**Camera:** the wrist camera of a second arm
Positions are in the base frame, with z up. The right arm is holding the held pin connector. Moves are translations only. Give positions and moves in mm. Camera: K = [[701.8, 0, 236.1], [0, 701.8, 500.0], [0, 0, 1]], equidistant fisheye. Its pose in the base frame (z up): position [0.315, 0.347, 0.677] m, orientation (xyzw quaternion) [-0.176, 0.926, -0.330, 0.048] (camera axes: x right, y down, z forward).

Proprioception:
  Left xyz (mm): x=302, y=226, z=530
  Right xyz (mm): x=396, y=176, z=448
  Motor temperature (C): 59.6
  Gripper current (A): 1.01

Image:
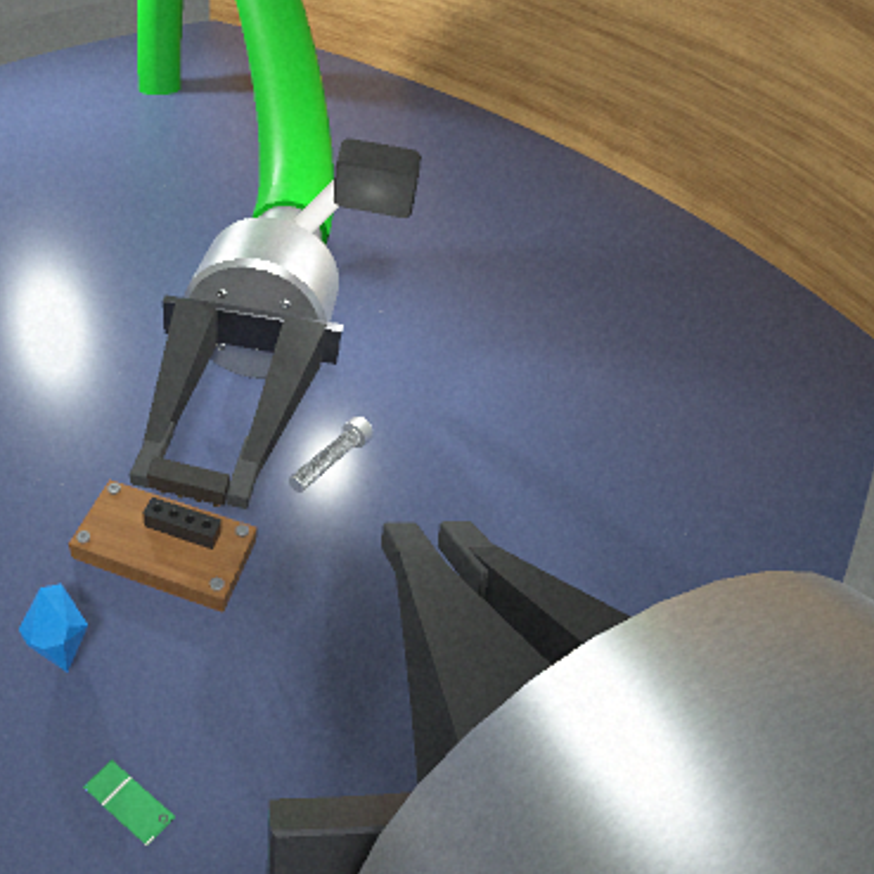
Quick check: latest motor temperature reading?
59.6 C

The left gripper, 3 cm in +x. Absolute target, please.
x=332, y=226, z=530
